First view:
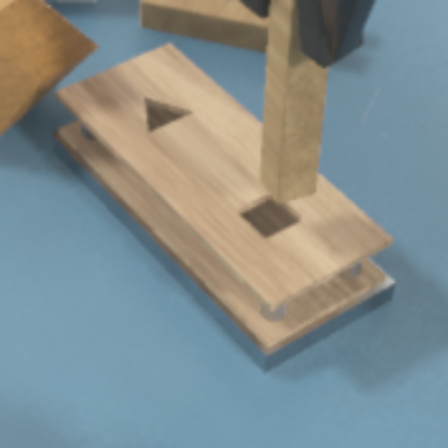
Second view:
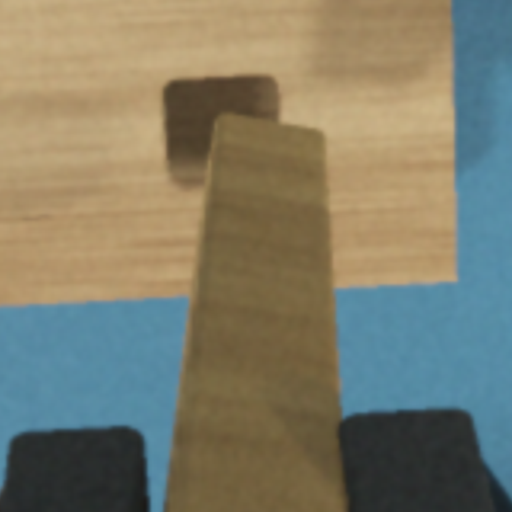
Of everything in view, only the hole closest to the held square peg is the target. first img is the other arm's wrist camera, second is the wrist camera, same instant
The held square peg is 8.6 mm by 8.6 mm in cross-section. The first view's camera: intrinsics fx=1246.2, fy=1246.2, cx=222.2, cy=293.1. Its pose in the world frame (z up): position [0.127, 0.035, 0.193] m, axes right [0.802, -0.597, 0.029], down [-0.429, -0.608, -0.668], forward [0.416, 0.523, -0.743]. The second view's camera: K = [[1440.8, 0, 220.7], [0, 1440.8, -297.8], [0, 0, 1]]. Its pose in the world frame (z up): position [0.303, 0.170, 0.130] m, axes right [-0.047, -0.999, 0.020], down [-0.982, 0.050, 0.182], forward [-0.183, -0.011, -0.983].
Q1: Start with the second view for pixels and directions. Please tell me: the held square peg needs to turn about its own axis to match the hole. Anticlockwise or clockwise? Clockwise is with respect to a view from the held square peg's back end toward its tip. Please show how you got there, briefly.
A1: Across its tip, its midline runs from (215, 161) to (311, 178)
Matched to the hole, that would run from (214, 170) to (311, 168)
So it's rolled about 12° clockwise
So: anticlockwise
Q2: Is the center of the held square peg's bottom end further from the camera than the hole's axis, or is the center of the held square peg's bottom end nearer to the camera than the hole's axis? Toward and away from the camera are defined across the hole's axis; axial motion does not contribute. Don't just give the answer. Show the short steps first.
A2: The second view: tip at (263, 169), hole at (223, 132)
The first view: tip at (287, 187), hole at (270, 214)
Let g be the gap along the axis, d the offset away from the second view's camera, and s the offset to the right in the second view
s ≈ 3.0 mm
In the second view it looks 2.9 mm out along the axis: 0.46 g + 0.89 d - 0.02 s = 2.9
In the first view it looks 5.4 mm out along the axis: 0.72 g - 0.47 d - 0.51 s = 5.4
Solving: g = 8.8 mm, d = -1.2 mm
So: nearer
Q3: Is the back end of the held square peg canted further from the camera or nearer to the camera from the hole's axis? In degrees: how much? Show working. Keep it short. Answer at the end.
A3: If it were straight, the held square peg would be seen about 29° from end-on
It's seen about 26° from end-on
Its back end leans 29 - 26 = 3° nearer to the camera, so its tip points further from the camera
So: nearer, 3°
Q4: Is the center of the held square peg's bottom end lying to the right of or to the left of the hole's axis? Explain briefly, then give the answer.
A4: Tip at (263, 169), hole at (223, 132)
Gap along the axis ≈ 8.9 mm
Pushed straight in, it lands at (258, 116)
Its miss has a component of 35.8 px to the right
Scale that way ≈ 11.93 px/mm
Offset = 35.8 / 11.93 = 3.0 mm
So: right
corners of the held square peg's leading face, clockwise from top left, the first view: (261, 181), (295, 172), (313, 194), (278, 204)
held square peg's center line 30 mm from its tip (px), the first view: (298, 55)
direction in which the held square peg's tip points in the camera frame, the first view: [-0.03, 0.73, 0.69]
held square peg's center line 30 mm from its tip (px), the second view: (253, 410)
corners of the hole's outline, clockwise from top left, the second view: (161, 81), (279, 74), (283, 183), (168, 189)
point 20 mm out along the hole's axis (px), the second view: (229, 267)
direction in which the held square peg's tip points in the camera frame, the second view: [0.05, -0.14, 0.99]
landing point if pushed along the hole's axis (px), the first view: (284, 220)
